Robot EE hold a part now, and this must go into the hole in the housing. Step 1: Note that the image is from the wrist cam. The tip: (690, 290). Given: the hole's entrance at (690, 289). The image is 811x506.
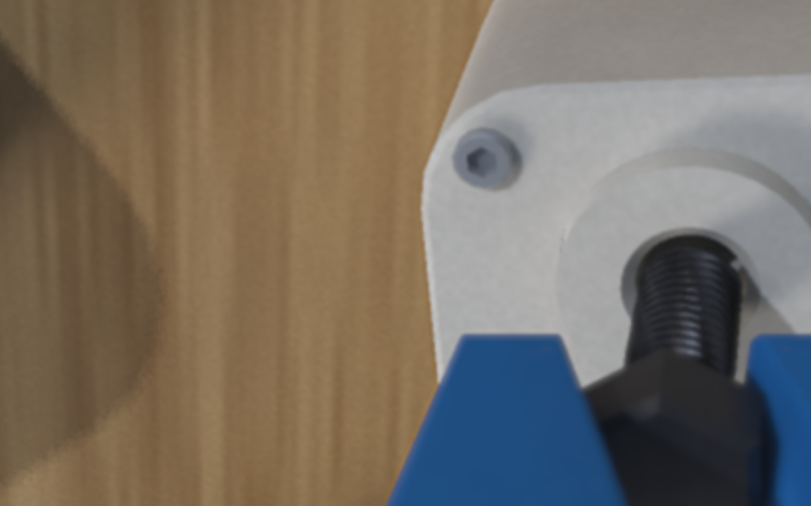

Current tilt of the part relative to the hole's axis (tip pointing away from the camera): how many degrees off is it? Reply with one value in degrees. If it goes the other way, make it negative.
-3
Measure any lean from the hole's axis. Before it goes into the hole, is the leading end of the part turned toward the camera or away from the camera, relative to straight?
toward
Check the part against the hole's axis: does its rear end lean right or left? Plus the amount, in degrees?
left, 1°
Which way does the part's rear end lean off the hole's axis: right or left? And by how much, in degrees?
left, 1°
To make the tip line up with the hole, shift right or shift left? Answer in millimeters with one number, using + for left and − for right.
0.0
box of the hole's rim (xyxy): [634, 240, 746, 337]
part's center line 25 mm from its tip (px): (665, 472)
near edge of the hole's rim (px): (695, 240)
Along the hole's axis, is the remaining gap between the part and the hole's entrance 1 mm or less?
yes
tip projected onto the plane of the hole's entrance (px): (690, 288)
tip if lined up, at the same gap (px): (689, 291)
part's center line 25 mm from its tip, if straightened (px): (671, 458)
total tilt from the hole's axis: 3°
